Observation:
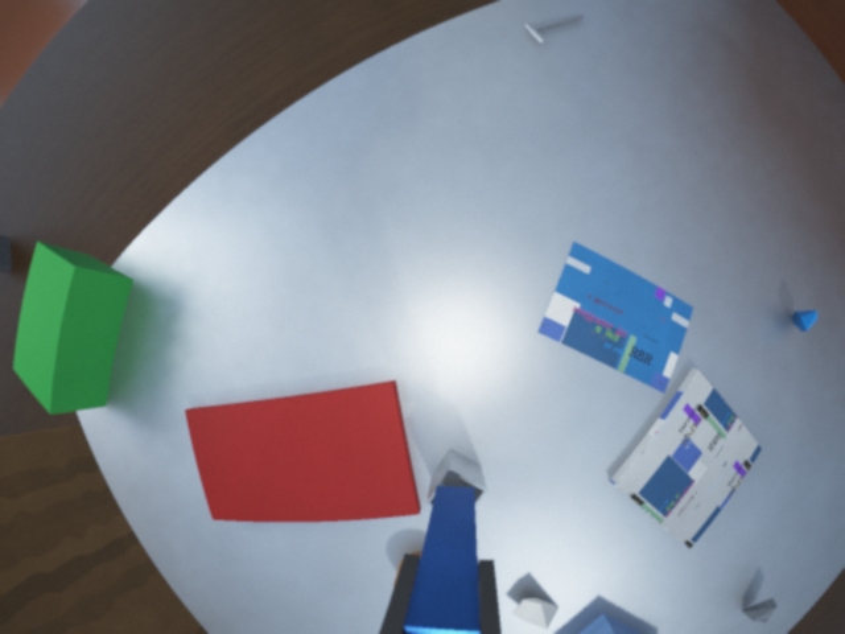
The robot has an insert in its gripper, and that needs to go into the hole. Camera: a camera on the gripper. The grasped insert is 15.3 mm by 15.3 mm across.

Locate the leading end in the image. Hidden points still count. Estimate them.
(454, 502)

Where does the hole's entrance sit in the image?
(456, 497)

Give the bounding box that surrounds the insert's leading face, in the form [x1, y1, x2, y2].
[436, 486, 472, 517]

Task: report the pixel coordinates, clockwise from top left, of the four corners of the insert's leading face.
(438, 486), (472, 488), (469, 517), (436, 515)

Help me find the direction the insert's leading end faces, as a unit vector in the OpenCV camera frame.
[0.11, 0.07, 0.99]

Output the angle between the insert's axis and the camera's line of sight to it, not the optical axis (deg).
24.6°

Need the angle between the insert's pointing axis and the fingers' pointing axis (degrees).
0.0°

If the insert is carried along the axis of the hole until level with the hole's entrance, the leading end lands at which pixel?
(454, 492)

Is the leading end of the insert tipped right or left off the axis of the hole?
Right

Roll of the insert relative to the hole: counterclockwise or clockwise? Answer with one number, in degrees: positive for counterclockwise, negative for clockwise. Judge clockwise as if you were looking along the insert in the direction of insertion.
+27.8

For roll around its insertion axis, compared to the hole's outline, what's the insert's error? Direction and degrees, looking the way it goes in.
Counterclockwise 27.8°

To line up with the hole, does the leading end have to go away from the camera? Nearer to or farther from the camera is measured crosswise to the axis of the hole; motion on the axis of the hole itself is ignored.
Yes

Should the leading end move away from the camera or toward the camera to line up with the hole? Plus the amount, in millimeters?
Away, 2.6 mm
